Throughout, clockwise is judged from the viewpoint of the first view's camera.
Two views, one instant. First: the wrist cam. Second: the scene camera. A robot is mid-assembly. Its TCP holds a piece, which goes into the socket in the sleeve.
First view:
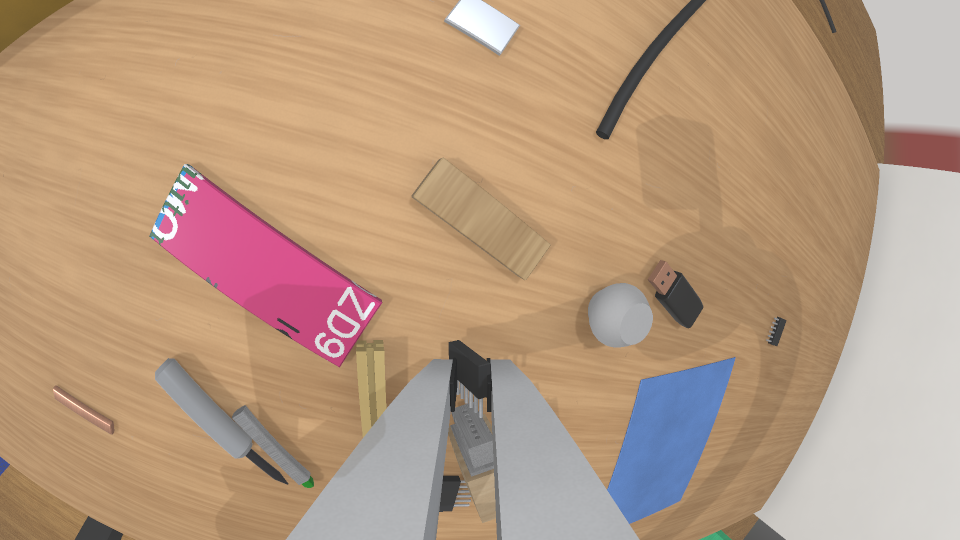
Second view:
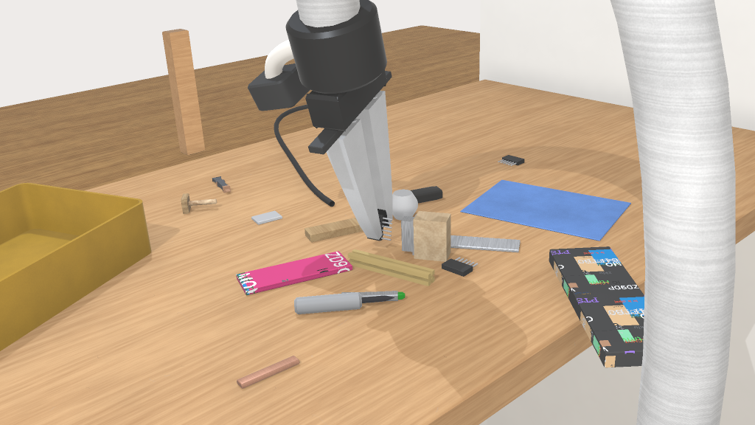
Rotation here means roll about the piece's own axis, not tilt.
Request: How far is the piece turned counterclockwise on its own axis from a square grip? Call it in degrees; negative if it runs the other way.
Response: 30
